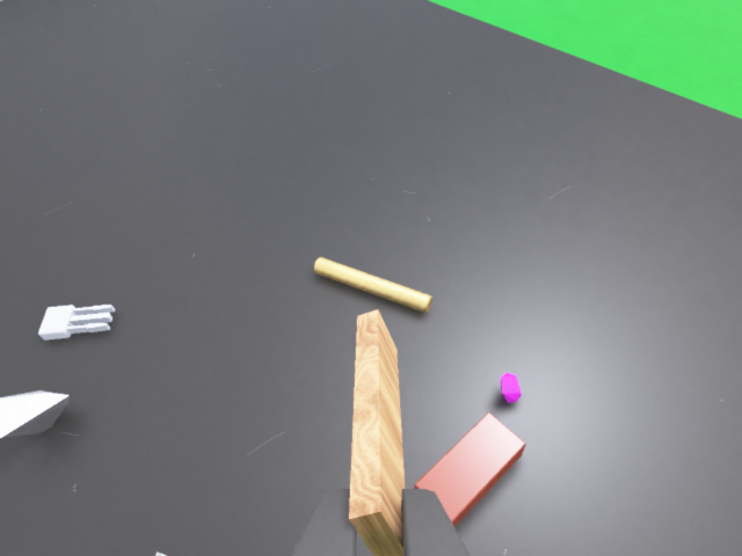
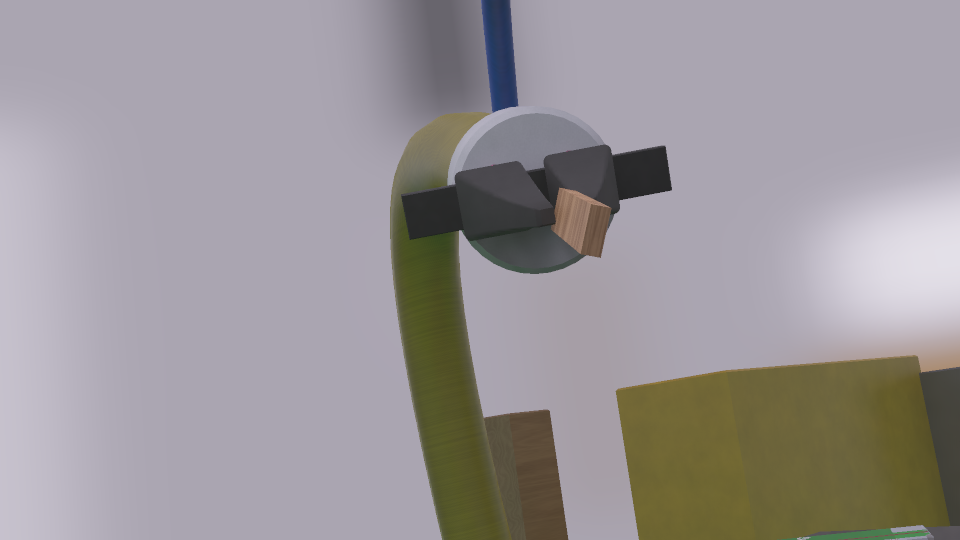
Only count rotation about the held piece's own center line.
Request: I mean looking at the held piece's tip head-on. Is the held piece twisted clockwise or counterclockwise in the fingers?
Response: Clockwise
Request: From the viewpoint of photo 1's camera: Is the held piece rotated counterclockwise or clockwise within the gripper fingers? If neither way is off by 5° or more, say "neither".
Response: Counterclockwise
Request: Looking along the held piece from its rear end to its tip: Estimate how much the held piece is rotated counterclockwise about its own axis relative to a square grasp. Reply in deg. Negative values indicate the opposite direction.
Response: 21
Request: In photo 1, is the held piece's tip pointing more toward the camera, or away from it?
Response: Away
